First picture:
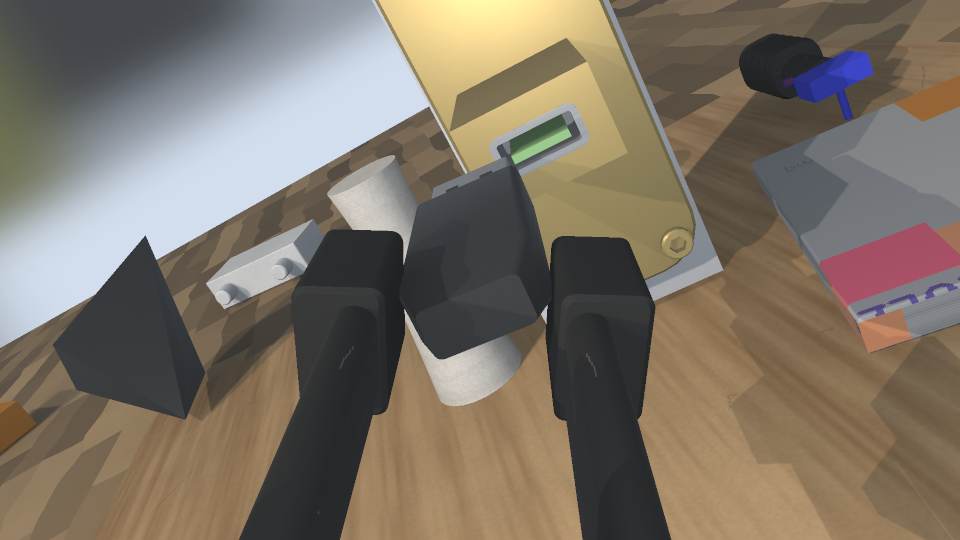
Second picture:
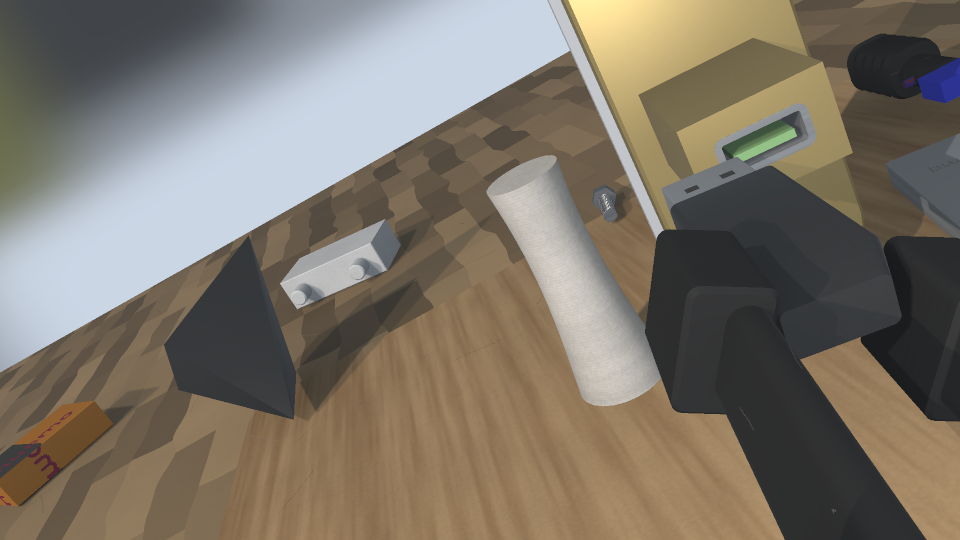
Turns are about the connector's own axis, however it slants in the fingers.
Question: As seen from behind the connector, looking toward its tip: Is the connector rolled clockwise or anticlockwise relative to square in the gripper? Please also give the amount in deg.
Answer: Anticlockwise, 25.2 degrees
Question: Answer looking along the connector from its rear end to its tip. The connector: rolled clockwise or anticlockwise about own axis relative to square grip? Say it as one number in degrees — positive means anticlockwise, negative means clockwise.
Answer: 25.2
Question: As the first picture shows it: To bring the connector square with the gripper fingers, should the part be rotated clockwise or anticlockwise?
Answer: Clockwise
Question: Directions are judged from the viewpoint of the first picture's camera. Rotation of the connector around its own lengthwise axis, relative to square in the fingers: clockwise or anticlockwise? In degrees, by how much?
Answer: Anticlockwise, 25.2 degrees
